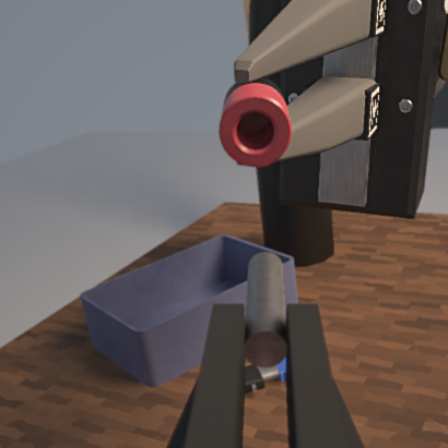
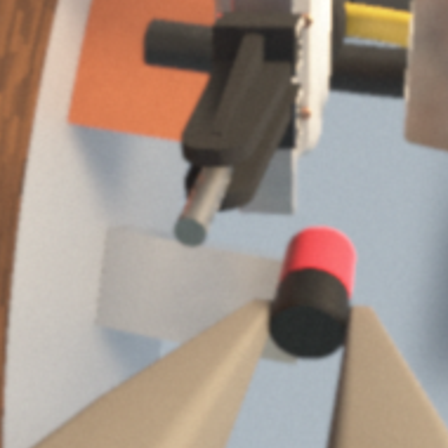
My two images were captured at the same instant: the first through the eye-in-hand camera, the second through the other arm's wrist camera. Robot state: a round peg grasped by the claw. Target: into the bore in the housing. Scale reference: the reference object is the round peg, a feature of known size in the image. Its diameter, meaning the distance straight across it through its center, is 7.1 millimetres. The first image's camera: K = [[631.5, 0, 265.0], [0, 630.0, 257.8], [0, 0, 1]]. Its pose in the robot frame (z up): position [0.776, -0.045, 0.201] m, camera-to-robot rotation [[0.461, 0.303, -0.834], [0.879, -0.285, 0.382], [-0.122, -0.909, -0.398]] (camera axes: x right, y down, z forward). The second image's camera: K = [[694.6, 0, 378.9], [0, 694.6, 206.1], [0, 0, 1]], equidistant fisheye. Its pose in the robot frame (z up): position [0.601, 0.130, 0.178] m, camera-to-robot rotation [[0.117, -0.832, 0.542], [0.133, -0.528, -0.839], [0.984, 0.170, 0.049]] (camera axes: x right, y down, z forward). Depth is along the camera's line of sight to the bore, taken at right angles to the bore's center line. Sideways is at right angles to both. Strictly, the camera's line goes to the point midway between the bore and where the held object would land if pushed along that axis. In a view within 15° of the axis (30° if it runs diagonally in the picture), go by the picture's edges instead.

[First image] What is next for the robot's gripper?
Shift the round peg 1 mm left and 28 mm toward the camera. Then guide it straight in.
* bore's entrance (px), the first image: (255, 132)
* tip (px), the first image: (265, 267)
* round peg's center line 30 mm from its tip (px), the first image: (265, 349)
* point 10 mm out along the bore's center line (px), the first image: (255, 145)
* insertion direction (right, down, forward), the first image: [-0.02, -0.41, 0.91]
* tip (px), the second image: (189, 232)
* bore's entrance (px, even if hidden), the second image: (320, 255)
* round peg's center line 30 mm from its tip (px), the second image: (219, 168)
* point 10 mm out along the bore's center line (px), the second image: (324, 228)
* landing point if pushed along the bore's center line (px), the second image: (187, 238)
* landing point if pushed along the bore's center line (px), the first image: (265, 262)
